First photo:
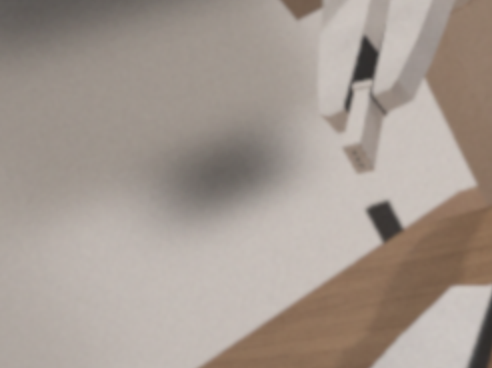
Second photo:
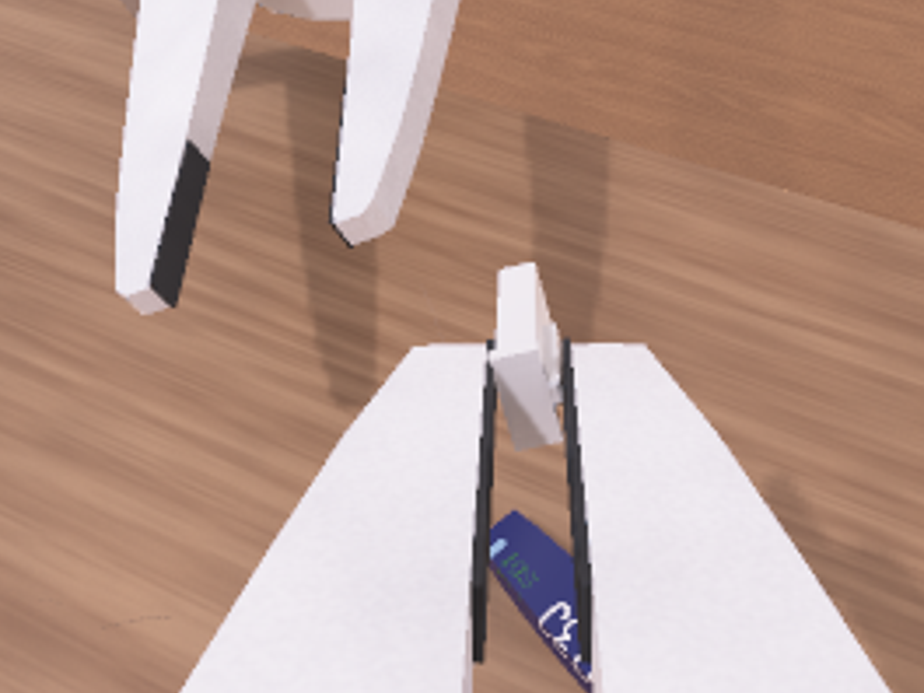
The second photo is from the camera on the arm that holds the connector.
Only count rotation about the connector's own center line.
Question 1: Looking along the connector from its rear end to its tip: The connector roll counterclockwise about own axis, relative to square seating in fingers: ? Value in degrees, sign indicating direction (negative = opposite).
14

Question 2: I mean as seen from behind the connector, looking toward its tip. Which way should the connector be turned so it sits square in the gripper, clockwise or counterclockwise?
clockwise

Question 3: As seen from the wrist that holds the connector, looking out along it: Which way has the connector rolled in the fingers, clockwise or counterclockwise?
counterclockwise
